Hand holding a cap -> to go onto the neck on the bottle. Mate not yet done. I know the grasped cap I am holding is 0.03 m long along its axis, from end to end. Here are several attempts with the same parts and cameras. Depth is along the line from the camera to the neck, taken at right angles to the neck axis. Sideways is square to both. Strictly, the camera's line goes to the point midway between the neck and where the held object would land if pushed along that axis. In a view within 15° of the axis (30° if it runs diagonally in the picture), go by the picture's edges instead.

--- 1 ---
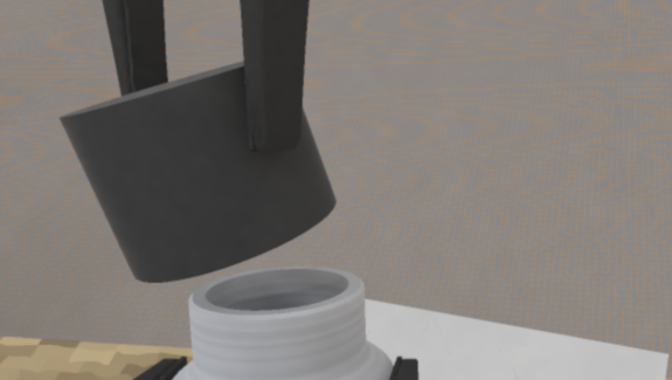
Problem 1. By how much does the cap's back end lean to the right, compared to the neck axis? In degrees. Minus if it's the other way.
-17.0
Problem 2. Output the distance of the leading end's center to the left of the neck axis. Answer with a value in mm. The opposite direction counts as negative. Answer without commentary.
6.9
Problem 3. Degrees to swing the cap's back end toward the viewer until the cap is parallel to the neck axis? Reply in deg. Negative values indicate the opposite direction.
-2.5

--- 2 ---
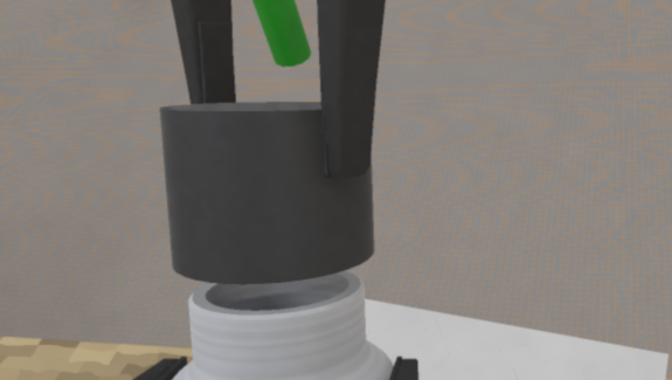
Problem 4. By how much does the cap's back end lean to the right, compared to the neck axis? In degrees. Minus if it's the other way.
0.0
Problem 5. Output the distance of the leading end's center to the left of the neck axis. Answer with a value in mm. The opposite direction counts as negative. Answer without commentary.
0.0
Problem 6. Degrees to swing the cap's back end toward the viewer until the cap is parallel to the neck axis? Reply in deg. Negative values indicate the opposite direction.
0.0

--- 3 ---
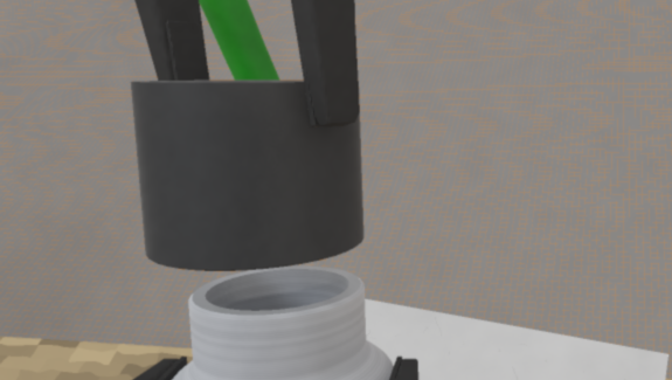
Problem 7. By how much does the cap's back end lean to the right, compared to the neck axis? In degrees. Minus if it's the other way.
0.0
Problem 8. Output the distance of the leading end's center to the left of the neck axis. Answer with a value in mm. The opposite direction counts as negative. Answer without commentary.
3.1
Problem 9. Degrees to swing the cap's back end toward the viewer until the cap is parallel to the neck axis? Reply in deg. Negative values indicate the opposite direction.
0.0

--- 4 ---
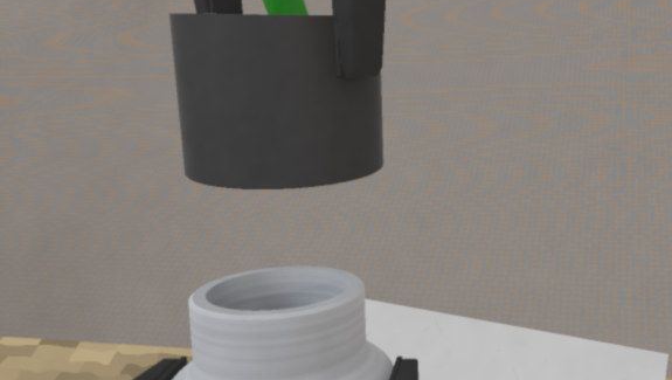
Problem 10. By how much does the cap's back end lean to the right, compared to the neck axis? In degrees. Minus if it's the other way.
-0.6
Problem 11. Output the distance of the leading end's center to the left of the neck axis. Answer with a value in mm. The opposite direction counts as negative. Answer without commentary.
-2.9
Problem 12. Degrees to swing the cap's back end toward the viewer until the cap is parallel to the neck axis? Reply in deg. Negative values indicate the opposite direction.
-4.4

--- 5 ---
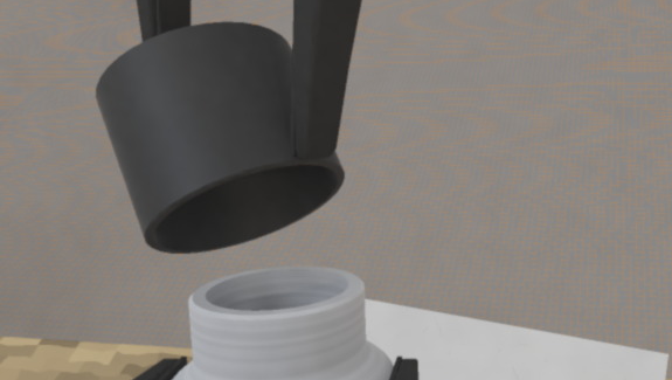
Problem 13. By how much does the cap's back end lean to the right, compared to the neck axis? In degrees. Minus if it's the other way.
-16.2
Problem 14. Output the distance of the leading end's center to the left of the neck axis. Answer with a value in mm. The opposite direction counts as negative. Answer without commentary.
4.5
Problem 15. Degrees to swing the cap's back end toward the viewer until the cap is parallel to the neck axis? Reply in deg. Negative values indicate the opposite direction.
30.6

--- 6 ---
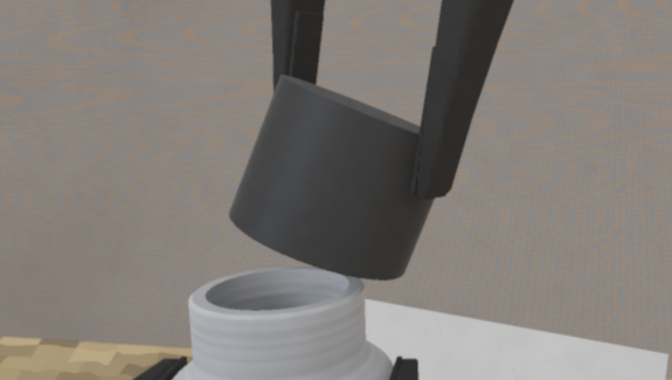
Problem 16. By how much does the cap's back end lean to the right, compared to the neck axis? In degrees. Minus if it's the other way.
22.5
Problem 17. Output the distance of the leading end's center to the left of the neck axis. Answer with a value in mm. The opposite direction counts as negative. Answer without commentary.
-8.6

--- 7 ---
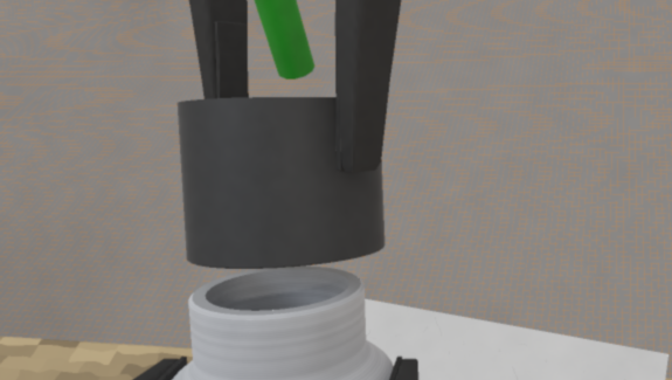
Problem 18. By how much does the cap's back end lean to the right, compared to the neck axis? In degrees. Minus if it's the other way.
0.2
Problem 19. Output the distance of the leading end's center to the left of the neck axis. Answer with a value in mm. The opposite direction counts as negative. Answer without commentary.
-2.4
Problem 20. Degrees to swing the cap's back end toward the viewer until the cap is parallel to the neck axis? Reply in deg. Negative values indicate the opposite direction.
5.2

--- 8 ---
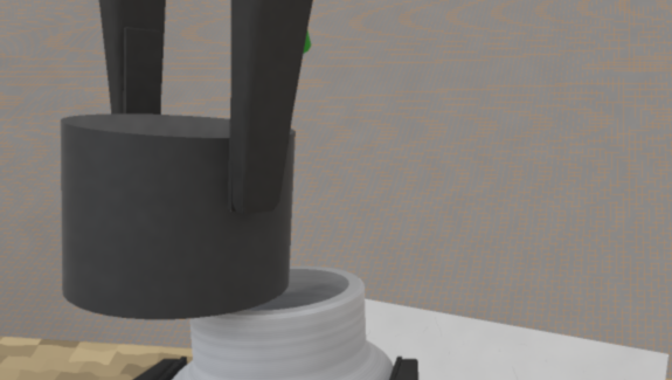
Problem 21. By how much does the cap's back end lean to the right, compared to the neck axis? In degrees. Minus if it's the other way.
4.9
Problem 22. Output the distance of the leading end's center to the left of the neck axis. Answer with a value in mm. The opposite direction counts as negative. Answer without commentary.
17.7
